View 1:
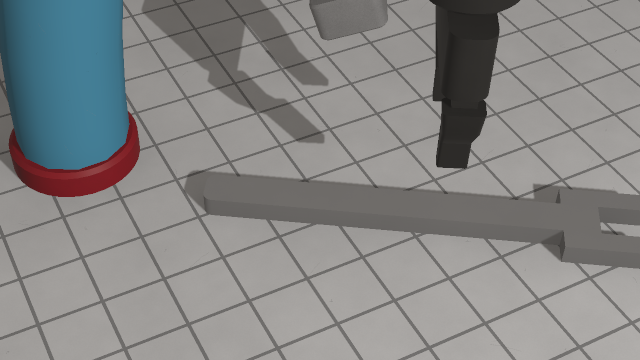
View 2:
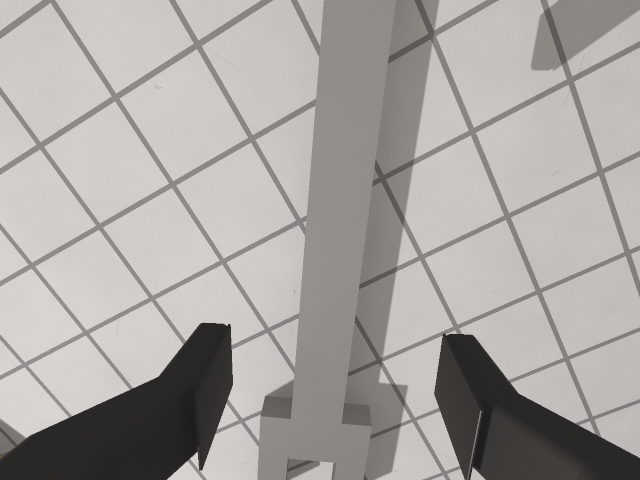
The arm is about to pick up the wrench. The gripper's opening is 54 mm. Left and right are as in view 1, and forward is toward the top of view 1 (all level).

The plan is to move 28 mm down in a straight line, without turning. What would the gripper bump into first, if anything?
Nothing
